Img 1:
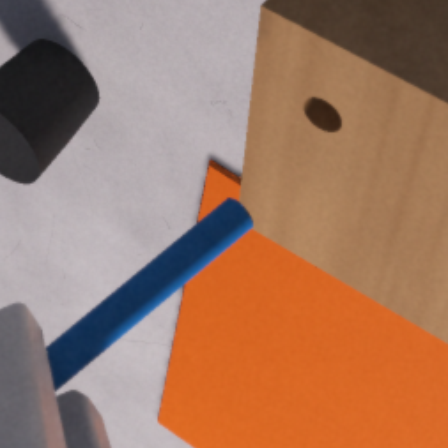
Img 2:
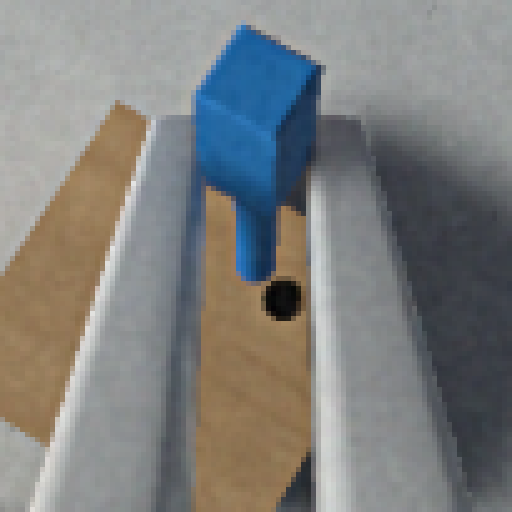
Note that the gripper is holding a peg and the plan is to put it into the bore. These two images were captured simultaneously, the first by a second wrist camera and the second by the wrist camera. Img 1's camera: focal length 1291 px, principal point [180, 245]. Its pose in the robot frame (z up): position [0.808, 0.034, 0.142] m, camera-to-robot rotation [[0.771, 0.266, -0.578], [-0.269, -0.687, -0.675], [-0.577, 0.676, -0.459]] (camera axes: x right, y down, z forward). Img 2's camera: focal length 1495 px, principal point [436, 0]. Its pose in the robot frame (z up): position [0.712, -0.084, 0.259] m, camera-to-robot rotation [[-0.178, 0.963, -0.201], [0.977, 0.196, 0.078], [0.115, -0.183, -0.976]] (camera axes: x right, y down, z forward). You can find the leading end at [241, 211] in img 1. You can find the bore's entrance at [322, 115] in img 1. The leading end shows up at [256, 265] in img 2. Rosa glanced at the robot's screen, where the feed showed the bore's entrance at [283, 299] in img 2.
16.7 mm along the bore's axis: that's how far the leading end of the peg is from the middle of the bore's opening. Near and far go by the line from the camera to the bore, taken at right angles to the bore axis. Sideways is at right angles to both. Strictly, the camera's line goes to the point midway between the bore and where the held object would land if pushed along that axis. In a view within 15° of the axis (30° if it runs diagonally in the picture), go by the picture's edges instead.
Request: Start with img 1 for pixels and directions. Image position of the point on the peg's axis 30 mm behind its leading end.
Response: [74, 350]
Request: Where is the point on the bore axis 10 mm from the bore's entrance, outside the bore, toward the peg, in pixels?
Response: [283, 161]
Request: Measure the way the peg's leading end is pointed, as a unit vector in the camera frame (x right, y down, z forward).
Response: [0.74, -0.62, 0.26]
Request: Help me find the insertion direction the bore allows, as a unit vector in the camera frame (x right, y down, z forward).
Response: [0.58, -0.68, 0.46]
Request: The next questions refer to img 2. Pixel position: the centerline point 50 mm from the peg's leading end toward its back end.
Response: [257, 132]
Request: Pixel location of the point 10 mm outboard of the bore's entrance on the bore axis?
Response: [284, 300]
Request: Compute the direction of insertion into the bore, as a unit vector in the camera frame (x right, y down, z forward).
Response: [-0.11, 0.18, 0.98]
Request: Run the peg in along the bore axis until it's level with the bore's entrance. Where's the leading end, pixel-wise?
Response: [256, 266]
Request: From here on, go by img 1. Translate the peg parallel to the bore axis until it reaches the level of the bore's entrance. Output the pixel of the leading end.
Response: [306, 134]
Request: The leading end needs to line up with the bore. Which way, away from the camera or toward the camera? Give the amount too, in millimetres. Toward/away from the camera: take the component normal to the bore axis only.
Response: toward, 6.2 mm
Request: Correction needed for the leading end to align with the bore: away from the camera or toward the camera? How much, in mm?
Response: toward, 6.2 mm
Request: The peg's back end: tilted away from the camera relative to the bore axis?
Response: yes
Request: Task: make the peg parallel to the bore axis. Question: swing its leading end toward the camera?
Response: no
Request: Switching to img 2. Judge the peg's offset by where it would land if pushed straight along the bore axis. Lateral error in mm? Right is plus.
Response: -4.0 mm
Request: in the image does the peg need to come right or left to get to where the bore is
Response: right
